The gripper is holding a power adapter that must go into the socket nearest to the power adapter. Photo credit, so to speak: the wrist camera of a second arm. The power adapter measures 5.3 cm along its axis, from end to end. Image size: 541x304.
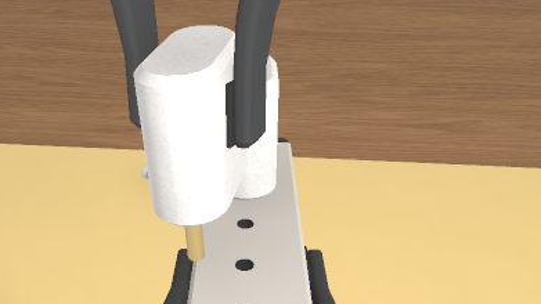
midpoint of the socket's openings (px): [245, 243]
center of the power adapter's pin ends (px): [207, 234]
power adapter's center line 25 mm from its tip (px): [200, 155]
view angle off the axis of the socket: 54°
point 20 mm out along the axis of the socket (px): [245, 180]
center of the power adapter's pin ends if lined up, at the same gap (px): [245, 232]
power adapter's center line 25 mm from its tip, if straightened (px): [204, 152]
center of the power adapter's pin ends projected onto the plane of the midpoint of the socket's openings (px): [207, 245]
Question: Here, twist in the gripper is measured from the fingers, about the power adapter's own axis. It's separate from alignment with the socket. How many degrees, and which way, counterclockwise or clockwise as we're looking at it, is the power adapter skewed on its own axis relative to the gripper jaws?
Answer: 14 degrees counterclockwise
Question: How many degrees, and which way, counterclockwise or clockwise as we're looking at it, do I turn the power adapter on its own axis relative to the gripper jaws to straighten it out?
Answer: 14 degrees clockwise
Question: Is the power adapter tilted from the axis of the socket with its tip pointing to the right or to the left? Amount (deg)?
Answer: 2° right
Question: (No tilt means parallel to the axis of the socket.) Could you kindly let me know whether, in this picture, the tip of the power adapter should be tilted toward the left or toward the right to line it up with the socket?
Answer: The tip should be tilted toward the left.
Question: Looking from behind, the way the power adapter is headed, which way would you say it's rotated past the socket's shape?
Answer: Clockwise.
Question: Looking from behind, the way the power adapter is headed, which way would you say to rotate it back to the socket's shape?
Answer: Counterclockwise.
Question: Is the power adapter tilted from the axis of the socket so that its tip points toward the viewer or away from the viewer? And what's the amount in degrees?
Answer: 3° away
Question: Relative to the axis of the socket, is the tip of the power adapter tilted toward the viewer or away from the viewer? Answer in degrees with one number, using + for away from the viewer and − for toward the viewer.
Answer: 3
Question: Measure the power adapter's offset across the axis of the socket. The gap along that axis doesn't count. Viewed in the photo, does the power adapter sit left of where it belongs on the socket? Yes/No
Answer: Yes
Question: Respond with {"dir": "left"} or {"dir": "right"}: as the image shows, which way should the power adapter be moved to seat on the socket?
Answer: {"dir": "right"}
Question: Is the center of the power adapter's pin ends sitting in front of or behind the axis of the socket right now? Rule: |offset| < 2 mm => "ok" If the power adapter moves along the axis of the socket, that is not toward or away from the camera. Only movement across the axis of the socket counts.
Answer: ok
